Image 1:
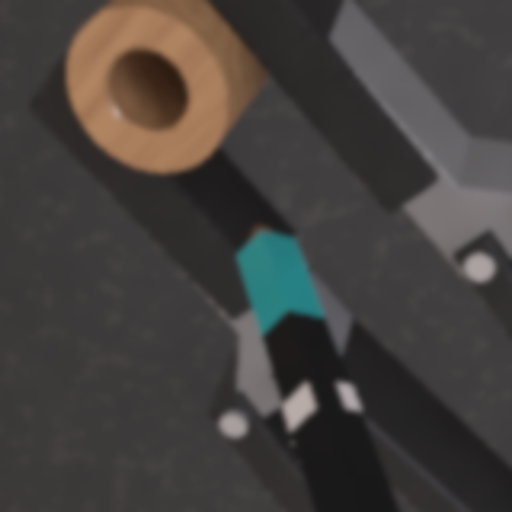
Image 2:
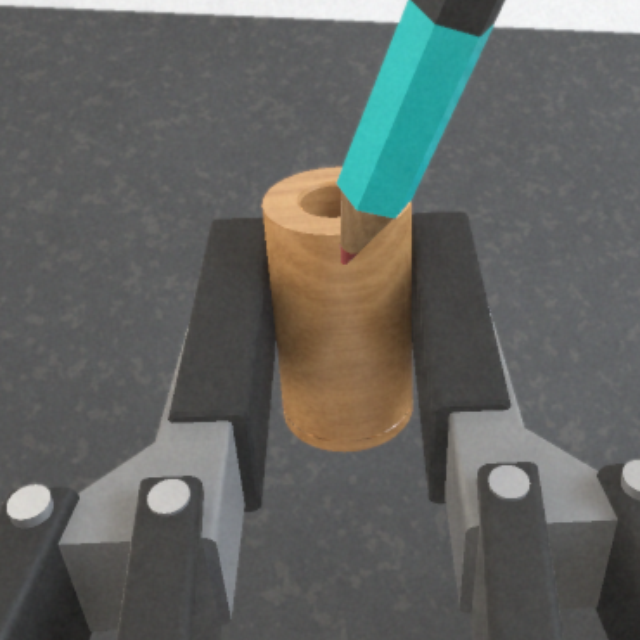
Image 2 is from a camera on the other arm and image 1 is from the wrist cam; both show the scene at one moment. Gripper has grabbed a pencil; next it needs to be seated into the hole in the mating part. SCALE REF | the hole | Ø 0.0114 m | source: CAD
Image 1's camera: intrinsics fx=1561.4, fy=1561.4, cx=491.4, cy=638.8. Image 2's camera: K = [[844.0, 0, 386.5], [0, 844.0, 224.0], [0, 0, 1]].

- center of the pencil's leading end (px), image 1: (258, 228)
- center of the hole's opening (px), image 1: (147, 92)
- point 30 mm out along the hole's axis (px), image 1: (67, 179)
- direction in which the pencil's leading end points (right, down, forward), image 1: [-0.25, -0.59, 0.77]
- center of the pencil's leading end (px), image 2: (343, 262)
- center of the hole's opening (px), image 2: (336, 198)
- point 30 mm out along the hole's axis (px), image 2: (326, 3)
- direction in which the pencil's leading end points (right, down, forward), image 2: [-0.33, 0.71, 0.62]
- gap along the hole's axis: 2.5 mm
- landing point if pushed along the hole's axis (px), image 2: (344, 278)
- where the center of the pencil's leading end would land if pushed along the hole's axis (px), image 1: (263, 220)
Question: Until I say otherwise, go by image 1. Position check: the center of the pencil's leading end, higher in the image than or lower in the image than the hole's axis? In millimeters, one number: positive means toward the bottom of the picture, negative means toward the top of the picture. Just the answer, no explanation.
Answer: 17.8
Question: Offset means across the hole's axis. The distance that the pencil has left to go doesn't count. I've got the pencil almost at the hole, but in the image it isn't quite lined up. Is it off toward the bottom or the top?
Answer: bottom
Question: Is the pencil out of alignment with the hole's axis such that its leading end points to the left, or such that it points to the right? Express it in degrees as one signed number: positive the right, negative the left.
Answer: -23.4
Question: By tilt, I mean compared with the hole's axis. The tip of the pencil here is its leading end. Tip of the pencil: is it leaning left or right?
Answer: Left.
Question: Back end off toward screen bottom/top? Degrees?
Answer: Toward screen top, 1.8°
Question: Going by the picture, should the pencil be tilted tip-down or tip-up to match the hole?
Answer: tip-up
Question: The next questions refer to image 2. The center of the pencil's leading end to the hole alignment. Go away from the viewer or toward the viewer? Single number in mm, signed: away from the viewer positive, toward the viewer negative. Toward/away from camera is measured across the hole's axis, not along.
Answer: 23.1
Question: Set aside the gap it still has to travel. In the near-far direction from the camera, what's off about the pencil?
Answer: It's too near the camera.
